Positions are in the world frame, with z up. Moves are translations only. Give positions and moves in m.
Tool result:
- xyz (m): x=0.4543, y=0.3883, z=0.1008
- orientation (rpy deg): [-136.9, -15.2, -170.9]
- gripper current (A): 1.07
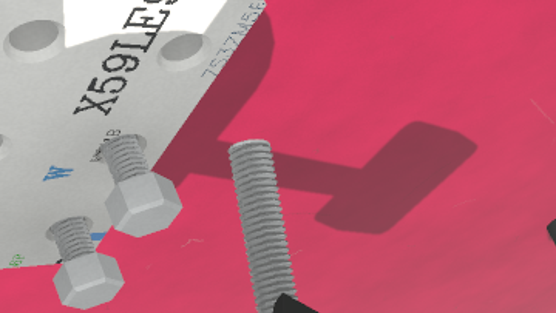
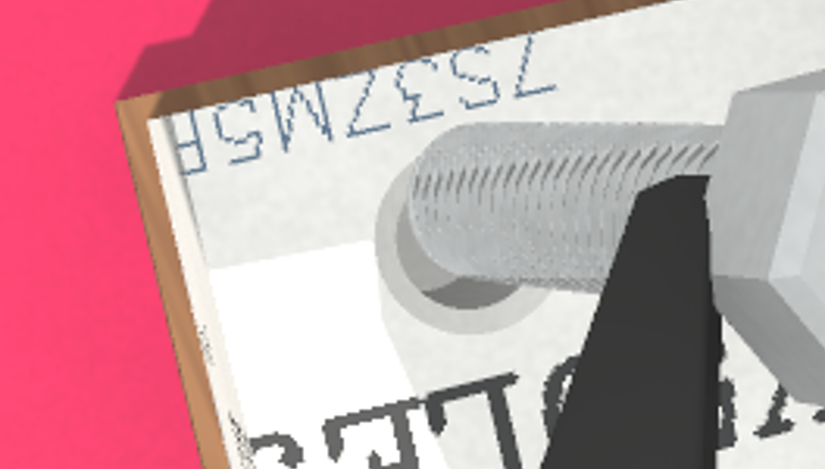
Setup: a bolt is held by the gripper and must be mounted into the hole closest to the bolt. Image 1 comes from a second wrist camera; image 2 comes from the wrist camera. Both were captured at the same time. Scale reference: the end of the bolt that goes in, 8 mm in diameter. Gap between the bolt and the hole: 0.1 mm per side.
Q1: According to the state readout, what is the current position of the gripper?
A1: x=0.4543, y=0.3883, z=0.1008
